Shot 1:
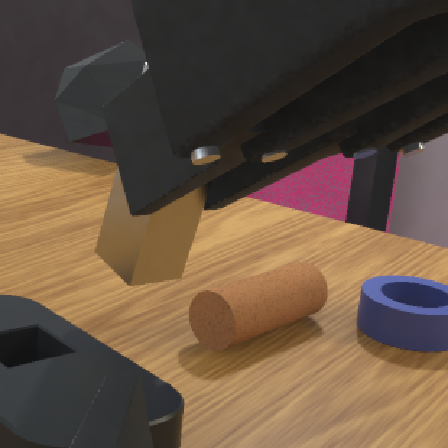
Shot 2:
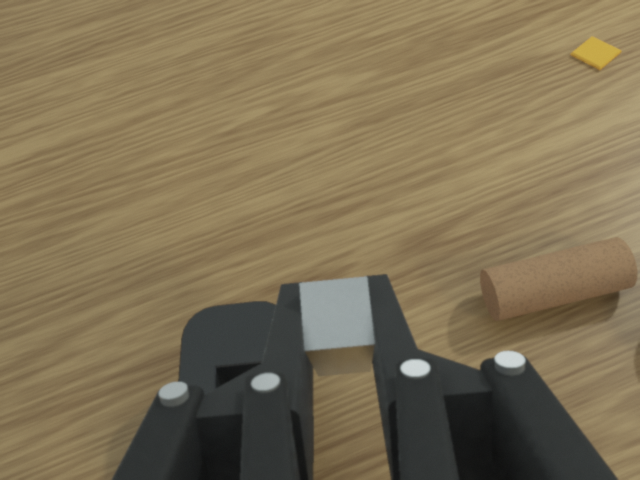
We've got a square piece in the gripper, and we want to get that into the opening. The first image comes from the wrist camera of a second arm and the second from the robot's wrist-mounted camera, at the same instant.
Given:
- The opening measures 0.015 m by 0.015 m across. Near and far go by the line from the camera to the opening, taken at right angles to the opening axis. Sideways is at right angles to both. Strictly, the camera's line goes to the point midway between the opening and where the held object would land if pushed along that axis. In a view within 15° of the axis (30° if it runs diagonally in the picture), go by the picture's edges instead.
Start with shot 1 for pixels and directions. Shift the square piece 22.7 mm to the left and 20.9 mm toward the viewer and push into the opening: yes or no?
No. Tilt the square piece's top 10° to the left and 11° away from the viewer, pivoting on its tip. Then make that move, and slide it straight in.
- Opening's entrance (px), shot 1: (24, 344)
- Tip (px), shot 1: (138, 265)
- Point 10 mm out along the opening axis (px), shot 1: (25, 298)
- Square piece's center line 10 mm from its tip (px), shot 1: (149, 226)
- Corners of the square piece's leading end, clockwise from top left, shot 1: (94, 251), (145, 246), (180, 278), (129, 286)
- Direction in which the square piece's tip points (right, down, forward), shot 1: [-0.32, 0.83, 0.46]
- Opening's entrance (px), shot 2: (240, 389)
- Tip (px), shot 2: (341, 348)
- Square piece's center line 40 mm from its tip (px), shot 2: (337, 317)
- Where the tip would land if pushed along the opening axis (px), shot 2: (345, 363)
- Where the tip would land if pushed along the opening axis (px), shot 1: (134, 310)
